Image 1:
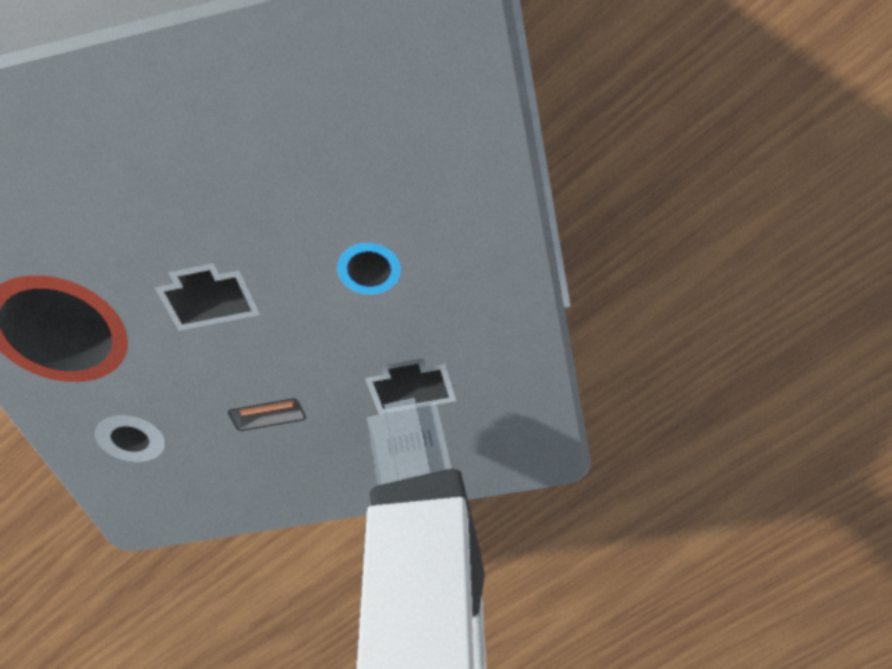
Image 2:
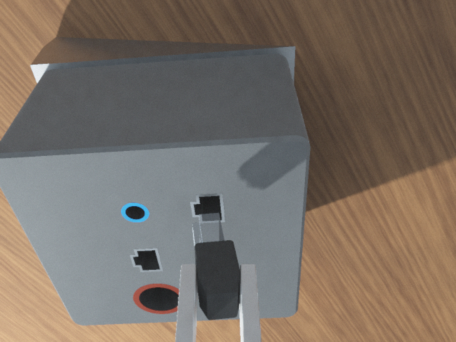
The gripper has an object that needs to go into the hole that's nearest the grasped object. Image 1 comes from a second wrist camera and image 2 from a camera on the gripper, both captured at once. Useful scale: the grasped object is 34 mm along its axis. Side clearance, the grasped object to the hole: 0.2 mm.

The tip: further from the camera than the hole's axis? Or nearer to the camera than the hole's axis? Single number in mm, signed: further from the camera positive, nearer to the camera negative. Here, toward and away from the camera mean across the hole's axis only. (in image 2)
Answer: 1.0
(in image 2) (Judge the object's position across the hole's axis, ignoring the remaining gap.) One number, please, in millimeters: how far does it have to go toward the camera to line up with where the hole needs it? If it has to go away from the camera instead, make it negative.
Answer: +1.0 mm
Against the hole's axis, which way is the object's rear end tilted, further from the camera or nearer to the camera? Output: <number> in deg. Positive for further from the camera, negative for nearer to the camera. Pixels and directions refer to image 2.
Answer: -8.8
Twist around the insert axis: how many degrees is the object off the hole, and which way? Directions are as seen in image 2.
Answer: 4.3°, clockwise
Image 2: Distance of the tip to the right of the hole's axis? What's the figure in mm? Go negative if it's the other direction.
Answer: -0.4
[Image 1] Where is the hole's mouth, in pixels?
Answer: (411, 389)
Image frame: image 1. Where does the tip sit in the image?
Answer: (404, 420)
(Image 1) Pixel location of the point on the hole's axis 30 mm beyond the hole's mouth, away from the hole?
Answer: (409, 532)
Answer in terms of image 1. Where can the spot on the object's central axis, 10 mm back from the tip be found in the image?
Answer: (414, 469)
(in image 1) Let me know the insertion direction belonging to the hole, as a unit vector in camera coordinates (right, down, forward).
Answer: [0.00, -0.65, 0.76]
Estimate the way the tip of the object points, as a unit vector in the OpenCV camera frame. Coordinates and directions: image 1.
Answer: [-0.17, -0.71, 0.68]
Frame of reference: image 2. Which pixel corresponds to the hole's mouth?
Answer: (210, 208)
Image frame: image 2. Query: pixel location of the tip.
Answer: (209, 227)
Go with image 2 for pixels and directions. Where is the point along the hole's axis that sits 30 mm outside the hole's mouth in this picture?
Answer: (209, 281)
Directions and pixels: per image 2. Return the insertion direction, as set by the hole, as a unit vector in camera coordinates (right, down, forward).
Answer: [0.00, -0.65, 0.76]
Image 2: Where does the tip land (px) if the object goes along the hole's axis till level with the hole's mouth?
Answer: (209, 210)
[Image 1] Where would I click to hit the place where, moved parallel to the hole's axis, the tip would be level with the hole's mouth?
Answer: (405, 388)
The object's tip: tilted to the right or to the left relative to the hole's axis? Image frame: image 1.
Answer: Left
